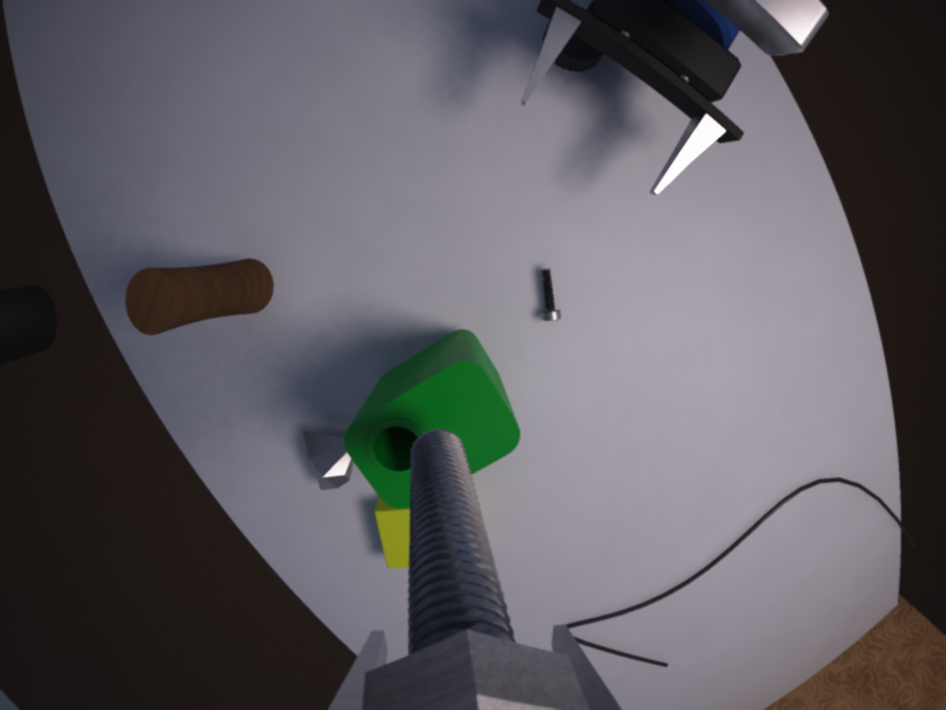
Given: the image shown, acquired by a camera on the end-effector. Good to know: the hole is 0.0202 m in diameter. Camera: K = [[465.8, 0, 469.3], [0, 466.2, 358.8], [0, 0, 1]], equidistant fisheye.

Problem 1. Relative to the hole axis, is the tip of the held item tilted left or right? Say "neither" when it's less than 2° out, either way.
left
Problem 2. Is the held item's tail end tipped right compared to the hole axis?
yes
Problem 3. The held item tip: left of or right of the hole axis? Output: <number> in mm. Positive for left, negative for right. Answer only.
-15.6
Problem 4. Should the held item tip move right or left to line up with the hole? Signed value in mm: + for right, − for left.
-15.6
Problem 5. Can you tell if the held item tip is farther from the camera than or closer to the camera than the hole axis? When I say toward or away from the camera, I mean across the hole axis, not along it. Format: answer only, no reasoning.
closer
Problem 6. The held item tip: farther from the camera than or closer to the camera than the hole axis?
closer
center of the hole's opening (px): [397, 449]
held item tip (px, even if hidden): [438, 453]
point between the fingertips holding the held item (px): [469, 639]
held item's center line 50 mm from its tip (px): [446, 527]
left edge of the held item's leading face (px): [413, 448]
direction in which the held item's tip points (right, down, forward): [-0.11, -0.20, 0.97]
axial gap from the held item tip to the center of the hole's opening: 21.2 mm
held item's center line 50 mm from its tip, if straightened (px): [431, 527]
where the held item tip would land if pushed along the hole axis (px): [440, 432]
